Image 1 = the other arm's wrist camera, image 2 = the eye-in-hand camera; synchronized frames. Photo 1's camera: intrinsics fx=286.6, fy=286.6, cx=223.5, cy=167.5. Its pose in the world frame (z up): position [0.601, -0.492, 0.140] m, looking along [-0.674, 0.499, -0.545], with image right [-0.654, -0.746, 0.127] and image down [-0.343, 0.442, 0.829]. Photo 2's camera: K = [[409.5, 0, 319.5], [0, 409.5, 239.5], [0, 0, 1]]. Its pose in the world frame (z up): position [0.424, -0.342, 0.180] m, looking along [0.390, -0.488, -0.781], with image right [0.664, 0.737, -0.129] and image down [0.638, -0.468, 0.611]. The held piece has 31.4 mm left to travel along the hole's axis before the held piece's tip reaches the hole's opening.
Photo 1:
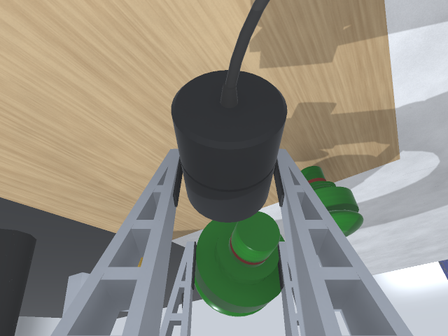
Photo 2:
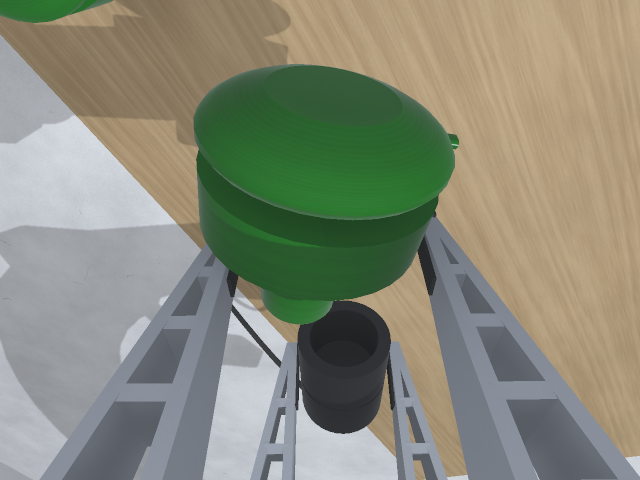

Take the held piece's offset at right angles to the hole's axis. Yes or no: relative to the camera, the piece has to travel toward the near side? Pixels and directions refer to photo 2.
No
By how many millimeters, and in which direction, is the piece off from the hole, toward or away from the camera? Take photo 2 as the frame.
6.5 mm toward the camera
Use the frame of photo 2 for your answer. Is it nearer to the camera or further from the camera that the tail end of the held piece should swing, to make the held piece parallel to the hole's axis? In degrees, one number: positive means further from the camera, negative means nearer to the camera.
+1
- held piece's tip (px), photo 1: [258, 230]
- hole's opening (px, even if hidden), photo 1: [227, 184]
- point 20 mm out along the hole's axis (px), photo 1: [227, 207]
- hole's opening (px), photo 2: [343, 336]
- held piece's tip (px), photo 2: [297, 295]
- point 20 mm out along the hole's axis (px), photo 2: [345, 302]
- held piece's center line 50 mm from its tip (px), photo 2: [321, 161]
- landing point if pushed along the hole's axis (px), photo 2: [301, 351]
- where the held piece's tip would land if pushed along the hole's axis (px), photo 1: [266, 198]
